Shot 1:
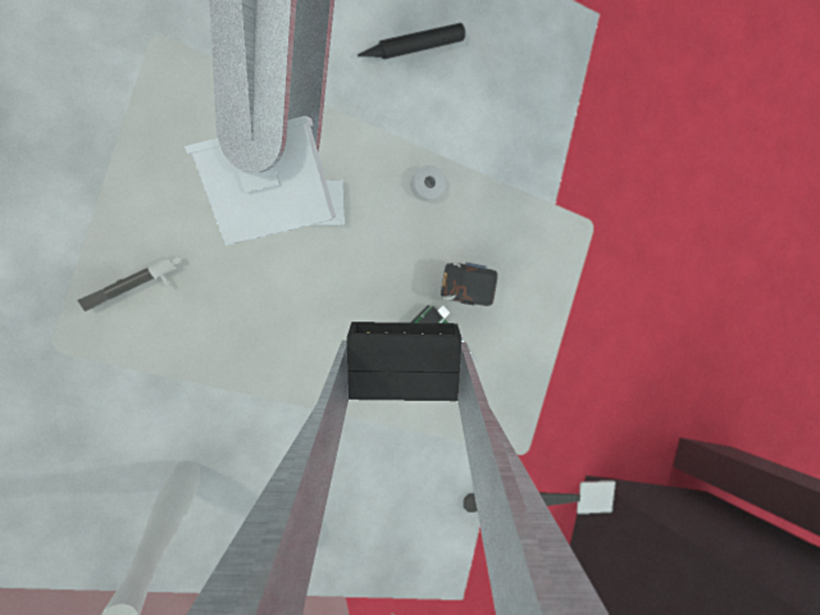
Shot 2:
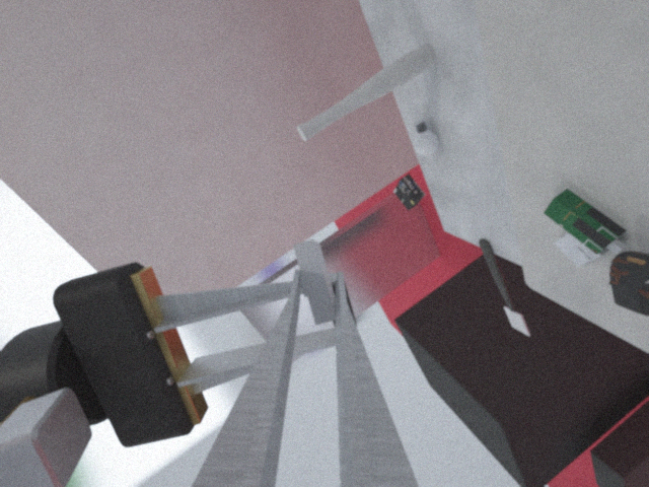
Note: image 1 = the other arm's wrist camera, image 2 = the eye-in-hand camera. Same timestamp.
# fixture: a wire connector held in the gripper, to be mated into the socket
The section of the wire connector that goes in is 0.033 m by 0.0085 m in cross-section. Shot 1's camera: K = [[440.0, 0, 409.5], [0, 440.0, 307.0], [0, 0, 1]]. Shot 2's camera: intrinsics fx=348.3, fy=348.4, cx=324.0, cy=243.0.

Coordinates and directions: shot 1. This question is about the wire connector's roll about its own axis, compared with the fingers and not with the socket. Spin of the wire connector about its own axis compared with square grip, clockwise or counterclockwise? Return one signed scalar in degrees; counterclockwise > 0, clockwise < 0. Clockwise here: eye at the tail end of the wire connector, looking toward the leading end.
19

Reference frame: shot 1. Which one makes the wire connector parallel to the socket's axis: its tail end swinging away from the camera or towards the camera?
Towards

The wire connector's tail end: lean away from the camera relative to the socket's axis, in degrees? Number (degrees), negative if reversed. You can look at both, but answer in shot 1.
3

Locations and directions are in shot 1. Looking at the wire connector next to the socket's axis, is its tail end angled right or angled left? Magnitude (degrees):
14 degrees left

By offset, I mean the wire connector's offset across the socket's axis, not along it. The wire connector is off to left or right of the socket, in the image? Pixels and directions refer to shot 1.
Left

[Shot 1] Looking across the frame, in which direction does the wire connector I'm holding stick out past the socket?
To the left.
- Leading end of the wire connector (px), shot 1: [281, 230]
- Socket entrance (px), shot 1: [404, 328]
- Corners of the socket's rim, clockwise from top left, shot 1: [355, 323], [453, 324], [455, 334], [352, 333]
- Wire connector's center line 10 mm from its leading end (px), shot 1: [271, 197]
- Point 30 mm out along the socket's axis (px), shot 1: [406, 238]
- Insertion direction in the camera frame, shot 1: [-0.02, 0.94, 0.34]
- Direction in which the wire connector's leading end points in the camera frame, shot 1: [0.23, 0.92, 0.31]
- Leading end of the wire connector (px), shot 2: [320, 276]
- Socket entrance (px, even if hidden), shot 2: [341, 315]
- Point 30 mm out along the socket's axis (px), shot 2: [342, 340]
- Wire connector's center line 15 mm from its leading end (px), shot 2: [317, 279]
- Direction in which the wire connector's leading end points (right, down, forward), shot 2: [0.07, 0.01, 1.00]
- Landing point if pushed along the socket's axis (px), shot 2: [322, 258]
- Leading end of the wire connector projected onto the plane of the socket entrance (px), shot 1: [289, 328]

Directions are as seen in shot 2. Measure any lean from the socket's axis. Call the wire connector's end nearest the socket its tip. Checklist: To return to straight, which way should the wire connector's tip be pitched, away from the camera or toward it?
The tip should be pitched 14° toward the camera.

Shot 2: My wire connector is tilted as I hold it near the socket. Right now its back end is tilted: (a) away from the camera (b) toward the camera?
b
